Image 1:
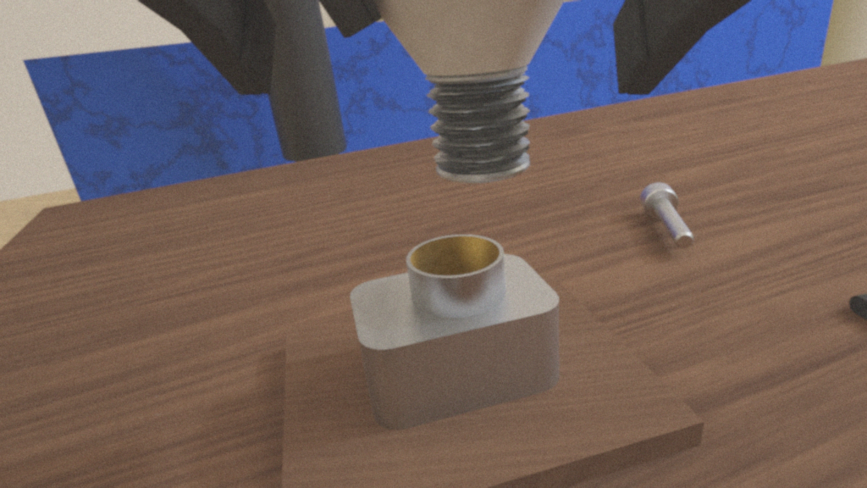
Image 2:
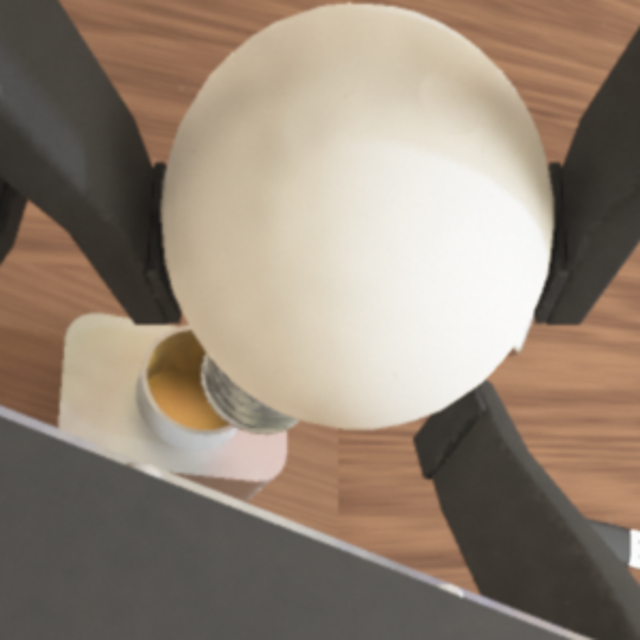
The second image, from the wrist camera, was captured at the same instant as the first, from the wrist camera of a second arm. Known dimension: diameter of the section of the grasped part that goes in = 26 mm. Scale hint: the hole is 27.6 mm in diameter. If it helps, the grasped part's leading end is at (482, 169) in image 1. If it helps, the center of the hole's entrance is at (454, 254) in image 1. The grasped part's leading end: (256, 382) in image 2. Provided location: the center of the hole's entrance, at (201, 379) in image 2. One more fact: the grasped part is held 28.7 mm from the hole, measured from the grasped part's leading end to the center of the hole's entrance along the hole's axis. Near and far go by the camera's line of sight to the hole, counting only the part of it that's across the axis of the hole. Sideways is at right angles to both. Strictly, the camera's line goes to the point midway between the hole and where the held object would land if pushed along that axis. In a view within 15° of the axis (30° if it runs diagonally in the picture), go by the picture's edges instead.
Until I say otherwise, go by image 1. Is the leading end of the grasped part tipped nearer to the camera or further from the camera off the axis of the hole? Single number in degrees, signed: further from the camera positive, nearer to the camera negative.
0

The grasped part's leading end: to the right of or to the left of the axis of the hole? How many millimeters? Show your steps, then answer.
Leading end at (482, 169), hole at (454, 254)
Gap along the axis ≈ 28.7 mm
Pushed straight in, it lands at (488, 264)
Its miss has a component of 33.3 px to the right
Scale that way ≈ 3.34 px/mm
Offset = 33.3 / 3.34 = 10.0 mm
So: 10.0 mm right

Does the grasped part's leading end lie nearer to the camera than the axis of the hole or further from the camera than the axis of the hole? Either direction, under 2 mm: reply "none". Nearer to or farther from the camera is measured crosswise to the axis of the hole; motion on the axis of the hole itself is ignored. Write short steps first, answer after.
Image 1: leading end at (482, 169), hole at (454, 254)
Image 2: leading end at (256, 382), hole at (201, 379)
Let g be the gap along the axis, d the offset away from image 1's camera, and s the offset to the right in image 1
s ≈ 10.0 mm
In image 1 it looks 22.0 mm out along the axis: 0.9 g + 0.43 d - 0.02 s = 22.0
In image 2 it looks 5.4 mm out along the axis: 0.42 g + 0.9 d + 0.11 s = 5.4
Solving: g = 28.8 mm, d = -8.7 mm
So: nearer
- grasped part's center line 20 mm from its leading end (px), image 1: (477, 92)
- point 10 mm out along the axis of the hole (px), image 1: (451, 224)
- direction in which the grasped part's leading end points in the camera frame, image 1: [0.09, 0.91, 0.41]
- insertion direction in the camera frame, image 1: [0.09, 0.91, 0.41]
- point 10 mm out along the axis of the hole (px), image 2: (209, 364)
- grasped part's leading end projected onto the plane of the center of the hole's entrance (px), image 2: (227, 423)

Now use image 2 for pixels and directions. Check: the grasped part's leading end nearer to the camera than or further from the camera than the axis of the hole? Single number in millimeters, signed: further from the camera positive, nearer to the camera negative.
-6.7
